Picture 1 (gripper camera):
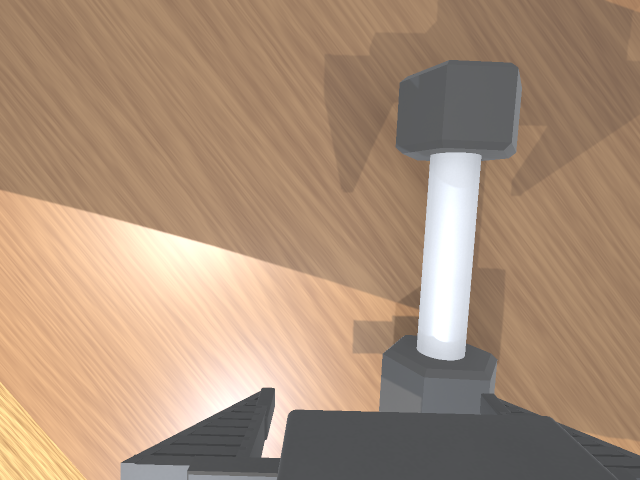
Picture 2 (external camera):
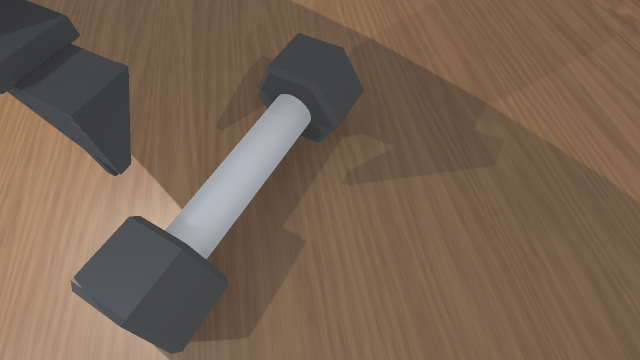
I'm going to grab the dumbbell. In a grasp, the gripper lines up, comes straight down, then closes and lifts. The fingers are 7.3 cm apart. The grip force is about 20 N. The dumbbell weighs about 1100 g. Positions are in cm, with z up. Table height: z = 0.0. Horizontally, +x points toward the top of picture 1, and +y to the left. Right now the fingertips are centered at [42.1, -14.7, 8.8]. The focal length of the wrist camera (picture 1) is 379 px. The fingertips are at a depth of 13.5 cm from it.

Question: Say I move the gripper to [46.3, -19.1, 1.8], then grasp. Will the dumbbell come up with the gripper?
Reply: Yes

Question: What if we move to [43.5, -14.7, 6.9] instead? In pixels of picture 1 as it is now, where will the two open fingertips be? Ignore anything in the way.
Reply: [280, 342] and [461, 346]

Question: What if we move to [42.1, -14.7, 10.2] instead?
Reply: [269, 419] and [497, 425]

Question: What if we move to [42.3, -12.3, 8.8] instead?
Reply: [205, 392] and [409, 397]

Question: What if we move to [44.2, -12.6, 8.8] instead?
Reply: [213, 341] and [420, 346]

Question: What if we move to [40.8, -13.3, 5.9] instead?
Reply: [250, 393] and [418, 397]

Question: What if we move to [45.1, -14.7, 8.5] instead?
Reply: [275, 314] and [478, 319]
